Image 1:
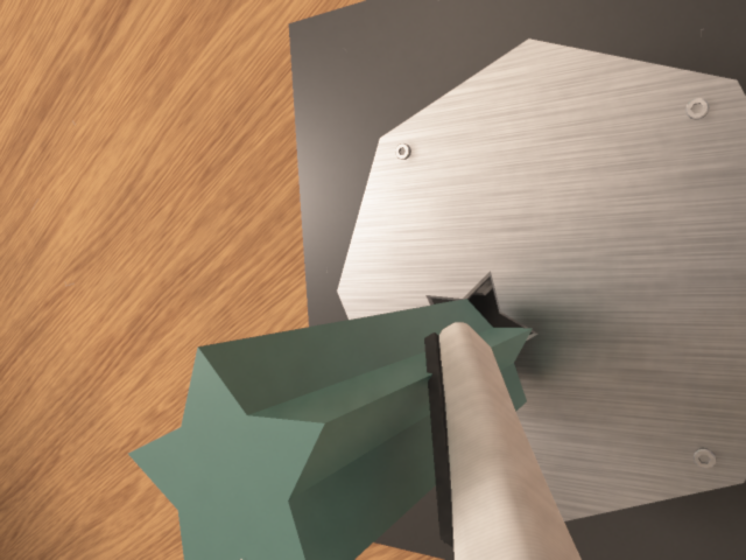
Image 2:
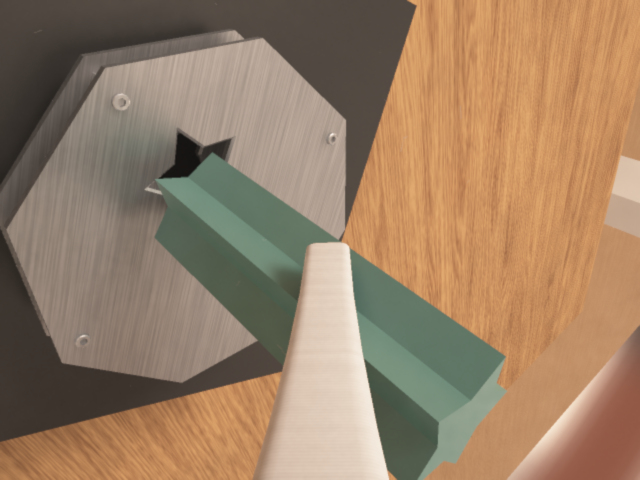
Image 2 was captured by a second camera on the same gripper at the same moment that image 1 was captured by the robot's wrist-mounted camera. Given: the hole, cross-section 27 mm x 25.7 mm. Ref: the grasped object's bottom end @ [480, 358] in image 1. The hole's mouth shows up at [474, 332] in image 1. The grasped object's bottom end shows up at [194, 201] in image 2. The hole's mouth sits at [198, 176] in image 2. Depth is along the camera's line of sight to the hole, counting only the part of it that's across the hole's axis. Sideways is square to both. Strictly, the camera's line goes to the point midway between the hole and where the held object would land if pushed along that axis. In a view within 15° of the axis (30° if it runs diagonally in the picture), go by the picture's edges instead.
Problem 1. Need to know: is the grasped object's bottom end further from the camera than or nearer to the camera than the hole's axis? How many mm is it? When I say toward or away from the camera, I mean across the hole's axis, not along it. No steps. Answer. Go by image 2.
Nearer, 2 mm

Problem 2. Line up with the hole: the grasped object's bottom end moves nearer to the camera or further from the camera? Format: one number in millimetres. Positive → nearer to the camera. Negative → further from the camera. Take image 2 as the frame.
-2

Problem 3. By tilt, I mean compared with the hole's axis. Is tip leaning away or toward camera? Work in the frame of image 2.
toward

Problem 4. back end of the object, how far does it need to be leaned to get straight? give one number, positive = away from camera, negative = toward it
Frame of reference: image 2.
-4°

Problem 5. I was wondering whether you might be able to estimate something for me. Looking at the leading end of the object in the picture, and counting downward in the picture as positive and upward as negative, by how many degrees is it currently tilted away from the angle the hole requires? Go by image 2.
-2°

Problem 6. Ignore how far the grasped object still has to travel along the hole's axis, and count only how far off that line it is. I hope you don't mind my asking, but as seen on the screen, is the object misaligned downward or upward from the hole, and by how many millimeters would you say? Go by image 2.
Downward, 6 mm

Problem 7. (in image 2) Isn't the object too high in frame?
No

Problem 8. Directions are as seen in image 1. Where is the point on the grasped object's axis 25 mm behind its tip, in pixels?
[441, 376]

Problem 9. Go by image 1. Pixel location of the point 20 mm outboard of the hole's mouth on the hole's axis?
[440, 346]

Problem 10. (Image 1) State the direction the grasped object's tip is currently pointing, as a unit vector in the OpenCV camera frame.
[0.45, -0.04, 0.89]

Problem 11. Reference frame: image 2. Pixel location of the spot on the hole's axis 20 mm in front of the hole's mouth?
[237, 202]

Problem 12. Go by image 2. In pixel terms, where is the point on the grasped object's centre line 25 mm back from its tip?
[249, 247]

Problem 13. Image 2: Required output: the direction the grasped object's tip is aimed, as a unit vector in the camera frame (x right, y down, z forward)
[-0.66, -0.48, 0.59]

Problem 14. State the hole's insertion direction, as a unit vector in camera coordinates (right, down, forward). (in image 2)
[-0.64, -0.42, 0.64]

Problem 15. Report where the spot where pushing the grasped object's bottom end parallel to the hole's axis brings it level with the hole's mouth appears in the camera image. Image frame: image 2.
[180, 190]

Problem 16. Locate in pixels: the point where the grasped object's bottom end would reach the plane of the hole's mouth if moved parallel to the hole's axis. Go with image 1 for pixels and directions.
[492, 351]

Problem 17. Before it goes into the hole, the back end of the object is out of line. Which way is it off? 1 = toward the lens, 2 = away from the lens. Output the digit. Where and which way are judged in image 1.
1
